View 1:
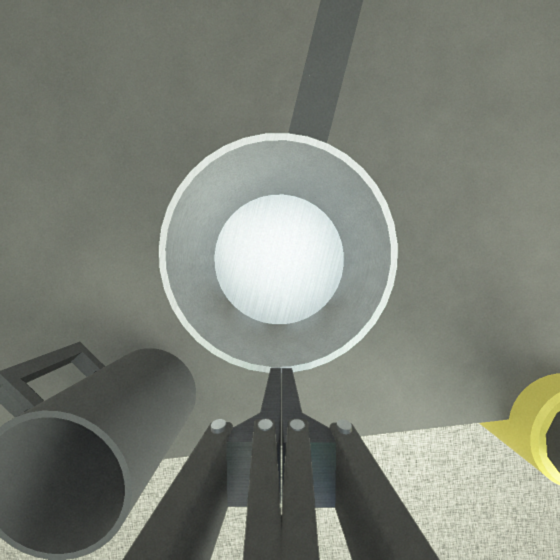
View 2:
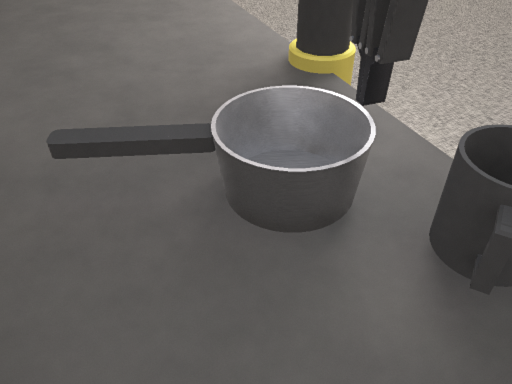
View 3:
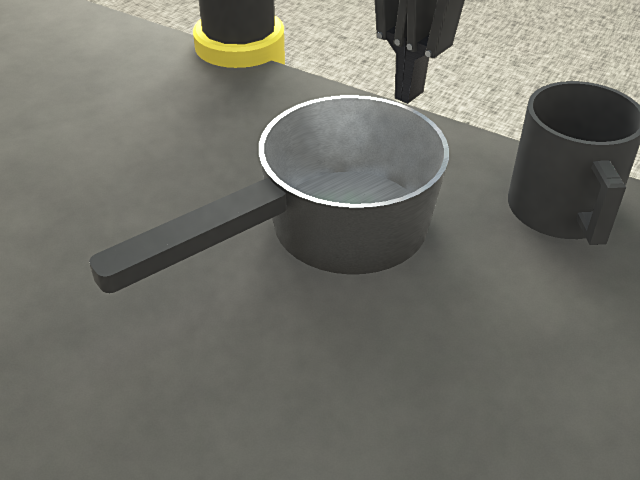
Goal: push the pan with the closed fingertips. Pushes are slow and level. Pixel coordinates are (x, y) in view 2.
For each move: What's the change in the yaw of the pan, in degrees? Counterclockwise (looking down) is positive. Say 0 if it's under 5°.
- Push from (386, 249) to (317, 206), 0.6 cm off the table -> 0
